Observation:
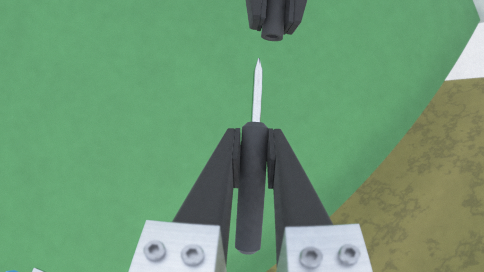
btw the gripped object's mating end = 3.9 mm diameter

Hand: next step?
Swing the gripped object's rear end 4° left and 6° farther from the camera, pivoting on its tip. Move the gripped object 4 mm right and 3 mm closer to the camera. Then push it straight in.
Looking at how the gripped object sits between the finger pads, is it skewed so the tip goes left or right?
Right
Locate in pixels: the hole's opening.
(271, 37)
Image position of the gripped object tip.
(258, 58)
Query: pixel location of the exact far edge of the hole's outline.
(271, 39)
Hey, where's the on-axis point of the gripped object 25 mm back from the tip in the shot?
(255, 118)
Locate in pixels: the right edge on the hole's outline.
(277, 38)
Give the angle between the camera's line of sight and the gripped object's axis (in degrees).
68
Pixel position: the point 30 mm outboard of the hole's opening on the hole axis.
(263, 110)
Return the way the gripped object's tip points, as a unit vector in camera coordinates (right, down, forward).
[0.06, -1.00, 0.08]
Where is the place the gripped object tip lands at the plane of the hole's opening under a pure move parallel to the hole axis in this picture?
(261, 39)
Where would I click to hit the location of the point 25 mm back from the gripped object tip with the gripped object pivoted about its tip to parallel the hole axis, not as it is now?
(251, 118)
